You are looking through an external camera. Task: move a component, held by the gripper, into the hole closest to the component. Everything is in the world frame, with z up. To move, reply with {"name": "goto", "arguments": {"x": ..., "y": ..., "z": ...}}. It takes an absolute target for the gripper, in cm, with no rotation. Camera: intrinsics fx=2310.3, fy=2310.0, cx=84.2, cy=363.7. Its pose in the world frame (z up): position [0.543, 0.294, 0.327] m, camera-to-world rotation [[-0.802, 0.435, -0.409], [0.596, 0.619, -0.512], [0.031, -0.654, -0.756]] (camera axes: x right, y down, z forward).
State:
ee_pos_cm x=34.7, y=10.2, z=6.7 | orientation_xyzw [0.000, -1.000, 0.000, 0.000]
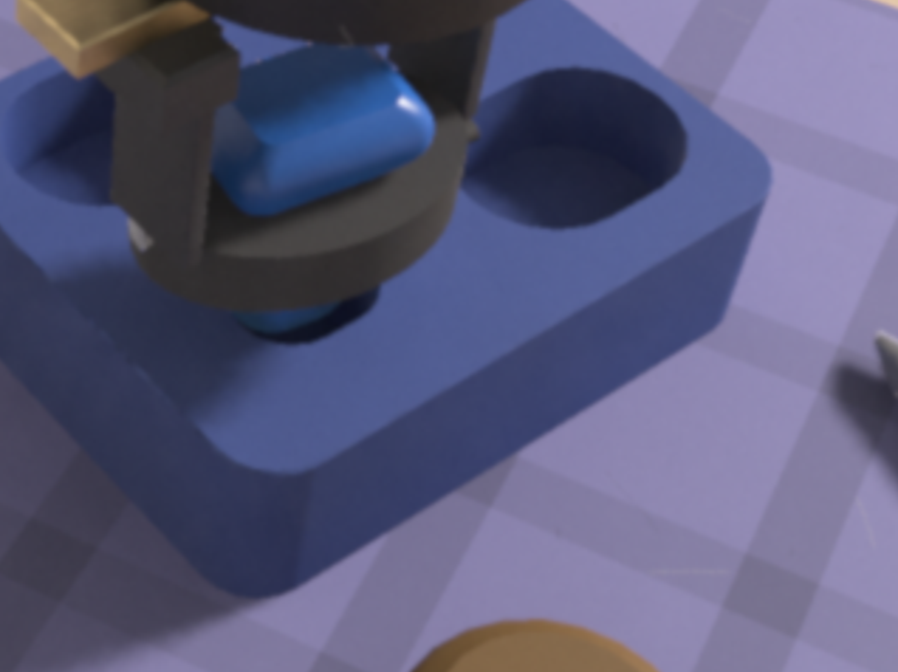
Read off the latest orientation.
[0.000, -1.000, 0.000, 0.000]
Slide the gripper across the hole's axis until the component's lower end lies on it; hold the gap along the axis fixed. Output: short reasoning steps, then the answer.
Now at x=34.7, y=10.2, z=6.7
Move by x=-0.4, y=0.1, z=0.0
x: 34.7 - 0.4 = 34.3
y: 10.2 + 0.1 = 10.3
z: 6.7 + 0.0 = 6.7
=> {"name": "goto", "arguments": {"x": 34.3, "y": 10.3, "z": 6.7}}
